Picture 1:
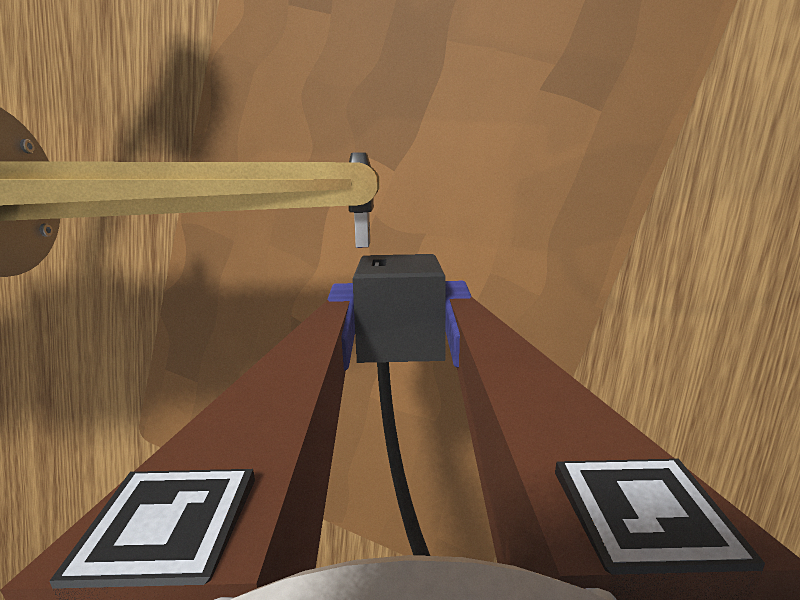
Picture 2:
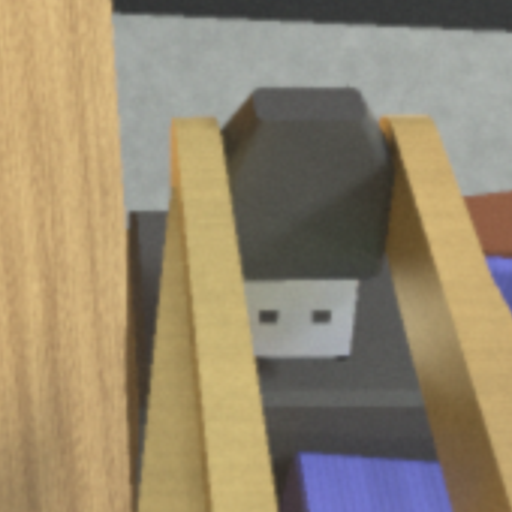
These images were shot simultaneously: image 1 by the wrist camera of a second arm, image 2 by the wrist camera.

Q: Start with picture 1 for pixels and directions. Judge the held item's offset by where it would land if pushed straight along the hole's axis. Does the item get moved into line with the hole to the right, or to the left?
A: right
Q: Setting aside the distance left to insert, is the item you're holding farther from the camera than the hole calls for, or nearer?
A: Farther
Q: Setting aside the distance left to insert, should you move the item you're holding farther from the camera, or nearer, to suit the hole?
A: Nearer
